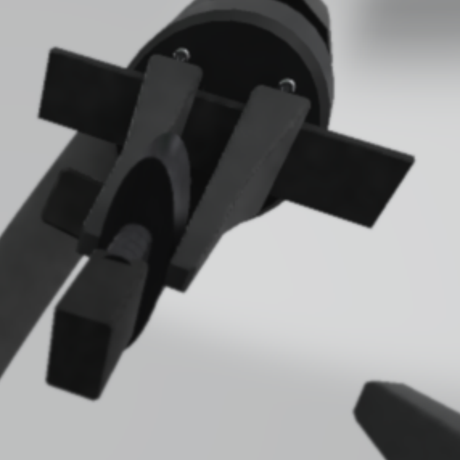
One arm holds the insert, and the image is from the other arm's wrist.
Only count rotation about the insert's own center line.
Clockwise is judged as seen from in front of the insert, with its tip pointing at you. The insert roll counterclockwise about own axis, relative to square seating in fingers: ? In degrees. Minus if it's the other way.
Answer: +6
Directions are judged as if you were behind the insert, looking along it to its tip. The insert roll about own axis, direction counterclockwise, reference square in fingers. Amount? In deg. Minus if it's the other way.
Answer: -6
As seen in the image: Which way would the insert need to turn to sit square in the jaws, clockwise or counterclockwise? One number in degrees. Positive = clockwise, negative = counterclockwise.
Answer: +6
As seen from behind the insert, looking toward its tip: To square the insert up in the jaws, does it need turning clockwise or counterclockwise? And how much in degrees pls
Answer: counterclockwise, 6°
